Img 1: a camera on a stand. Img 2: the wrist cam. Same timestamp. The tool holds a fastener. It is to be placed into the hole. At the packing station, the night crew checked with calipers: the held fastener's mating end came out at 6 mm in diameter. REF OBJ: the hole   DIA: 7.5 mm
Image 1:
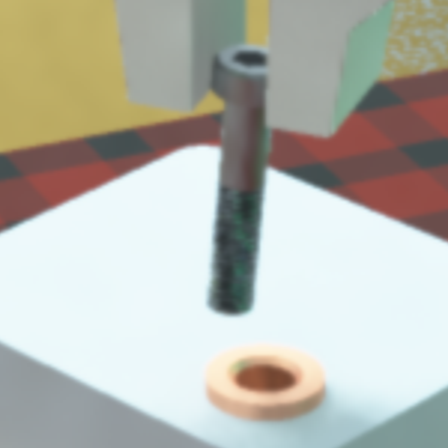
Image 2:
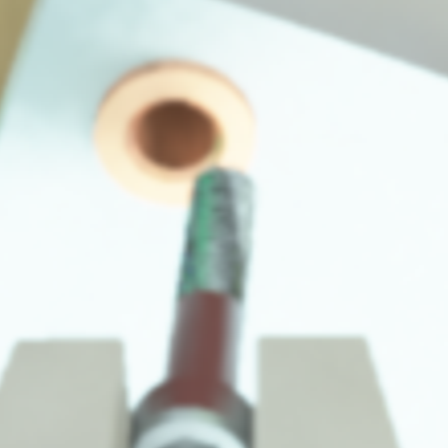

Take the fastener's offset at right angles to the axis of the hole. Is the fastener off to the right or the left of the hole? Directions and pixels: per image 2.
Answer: It's off to the right.
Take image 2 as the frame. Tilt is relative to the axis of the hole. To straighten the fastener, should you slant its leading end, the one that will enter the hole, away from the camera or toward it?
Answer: away
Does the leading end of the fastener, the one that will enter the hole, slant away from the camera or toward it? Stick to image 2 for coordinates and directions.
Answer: toward
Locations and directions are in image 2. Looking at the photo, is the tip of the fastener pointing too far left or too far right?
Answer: It's pointing too far right.
